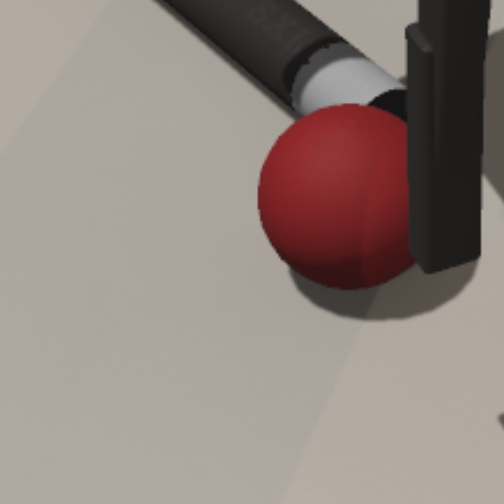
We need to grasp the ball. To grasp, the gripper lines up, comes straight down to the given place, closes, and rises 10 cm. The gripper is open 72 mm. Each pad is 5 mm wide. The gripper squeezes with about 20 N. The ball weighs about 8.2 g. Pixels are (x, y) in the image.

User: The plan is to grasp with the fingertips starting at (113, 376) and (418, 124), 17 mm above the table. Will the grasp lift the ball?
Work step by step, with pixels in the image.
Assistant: Way in: clear.
The fingers overlap it by 13 mm from their tips.
Width at the pads: 29 mm
Once gripped, the pads press on it about 10° from head-on.
Weight: about 8.2 g
Center of mass: (350, 196), 1 mm horizontally from the middle of where it's gripped
The pads can hold that.
Answer: Yes
